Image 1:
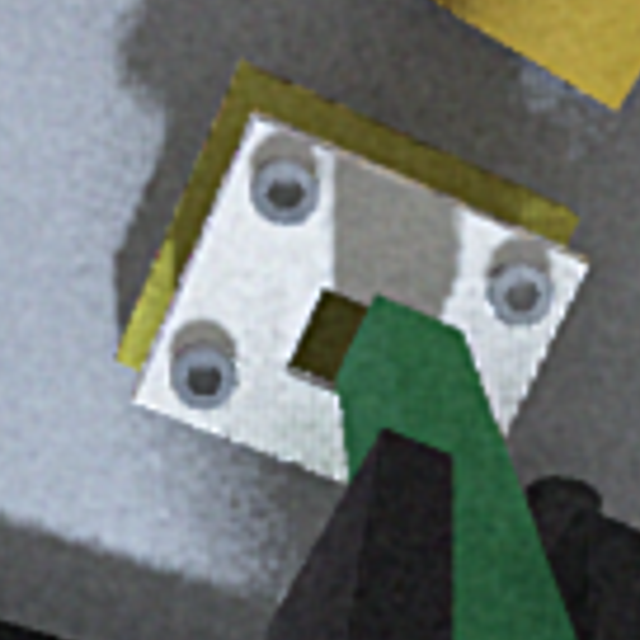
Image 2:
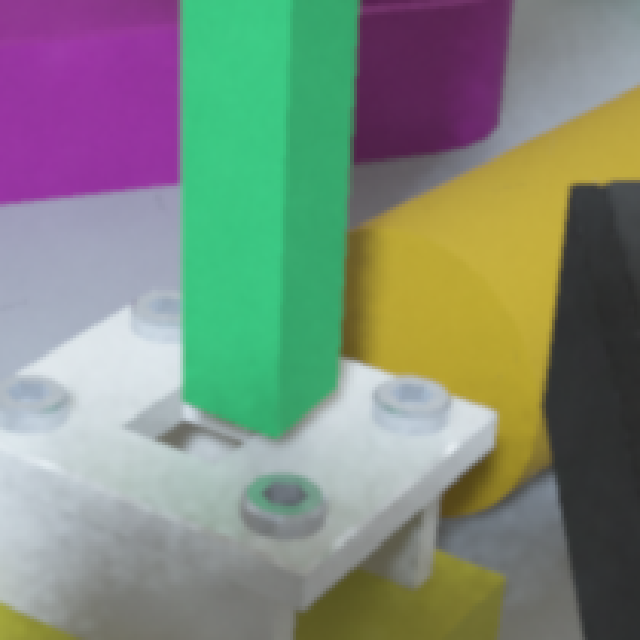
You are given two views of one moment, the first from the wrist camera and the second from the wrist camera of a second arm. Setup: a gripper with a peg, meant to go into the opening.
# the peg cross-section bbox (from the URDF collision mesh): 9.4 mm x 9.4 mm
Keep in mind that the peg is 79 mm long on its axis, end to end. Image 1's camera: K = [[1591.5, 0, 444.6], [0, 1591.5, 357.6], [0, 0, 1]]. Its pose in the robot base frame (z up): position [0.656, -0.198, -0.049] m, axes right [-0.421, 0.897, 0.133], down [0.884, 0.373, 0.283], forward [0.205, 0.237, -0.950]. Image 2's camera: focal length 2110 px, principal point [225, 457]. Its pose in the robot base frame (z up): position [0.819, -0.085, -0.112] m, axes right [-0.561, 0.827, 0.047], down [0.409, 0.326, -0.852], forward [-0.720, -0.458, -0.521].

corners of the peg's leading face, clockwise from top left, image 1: [378, 298], [454, 330], [419, 402], [343, 371]
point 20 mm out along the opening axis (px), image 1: [364, 411]
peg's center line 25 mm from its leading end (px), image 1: [422, 450]
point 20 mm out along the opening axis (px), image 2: [210, 204]

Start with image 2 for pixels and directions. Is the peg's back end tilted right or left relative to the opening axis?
left

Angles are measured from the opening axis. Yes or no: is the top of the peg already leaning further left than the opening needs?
yes
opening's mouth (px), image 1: [347, 348]

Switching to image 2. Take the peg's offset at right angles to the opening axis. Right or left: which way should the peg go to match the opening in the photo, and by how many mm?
Left, 4.9 mm

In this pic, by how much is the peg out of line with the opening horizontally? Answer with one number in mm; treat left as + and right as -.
-4.9 mm
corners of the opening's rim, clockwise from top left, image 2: [119, 426], [186, 382], [279, 417], [215, 464]

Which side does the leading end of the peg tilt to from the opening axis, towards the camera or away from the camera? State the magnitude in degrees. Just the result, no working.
3° away

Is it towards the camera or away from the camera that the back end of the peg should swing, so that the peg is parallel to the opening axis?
away
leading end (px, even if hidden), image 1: [399, 351]
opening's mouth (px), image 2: [200, 422]

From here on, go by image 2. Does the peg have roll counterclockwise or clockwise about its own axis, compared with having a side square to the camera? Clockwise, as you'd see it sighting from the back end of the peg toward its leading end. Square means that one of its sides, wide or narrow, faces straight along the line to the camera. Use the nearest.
clockwise
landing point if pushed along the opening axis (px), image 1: [396, 344]
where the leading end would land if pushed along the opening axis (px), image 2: [258, 427]
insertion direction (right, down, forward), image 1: [-0.13, -0.28, 0.95]
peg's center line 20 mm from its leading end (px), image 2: [265, 185]
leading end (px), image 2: [260, 400]
